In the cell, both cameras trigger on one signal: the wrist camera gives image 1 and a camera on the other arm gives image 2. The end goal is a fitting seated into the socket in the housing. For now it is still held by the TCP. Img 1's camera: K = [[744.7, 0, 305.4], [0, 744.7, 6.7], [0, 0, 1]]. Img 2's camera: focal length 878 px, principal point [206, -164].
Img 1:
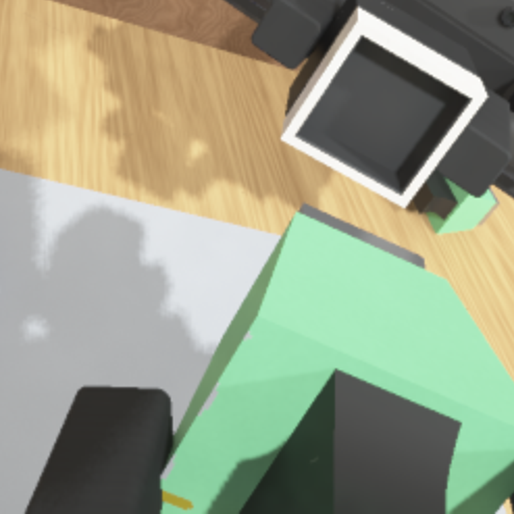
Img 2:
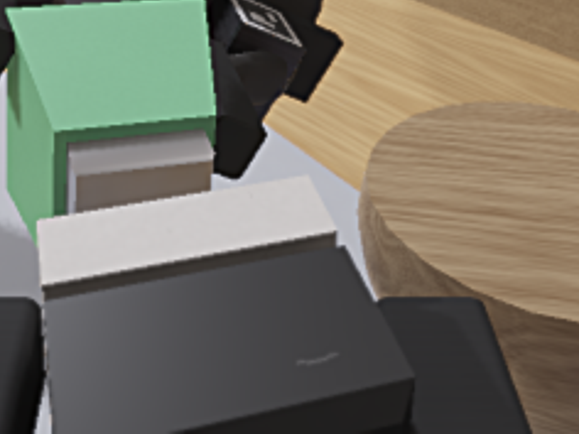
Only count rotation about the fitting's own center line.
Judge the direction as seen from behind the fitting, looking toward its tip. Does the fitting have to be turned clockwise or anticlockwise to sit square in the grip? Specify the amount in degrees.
anticlockwise, 26.9°
